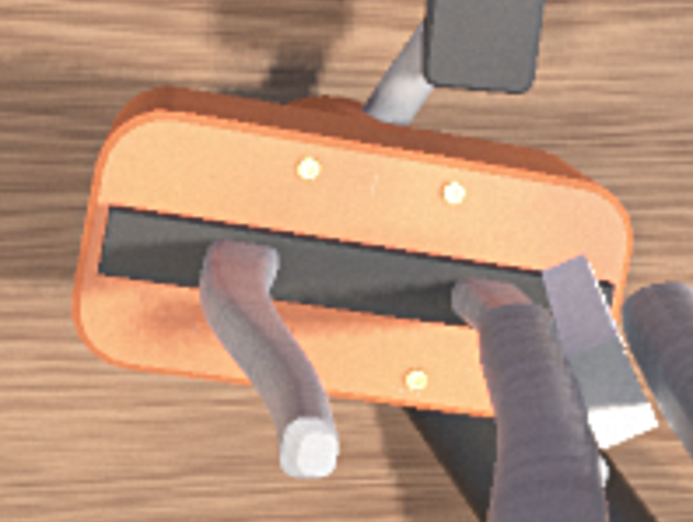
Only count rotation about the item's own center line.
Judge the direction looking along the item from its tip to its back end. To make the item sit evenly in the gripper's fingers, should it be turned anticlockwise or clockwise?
Anticlockwise
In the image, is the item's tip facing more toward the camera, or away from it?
Away
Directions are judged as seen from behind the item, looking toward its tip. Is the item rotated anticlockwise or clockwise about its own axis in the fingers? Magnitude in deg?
18 deg anticlockwise
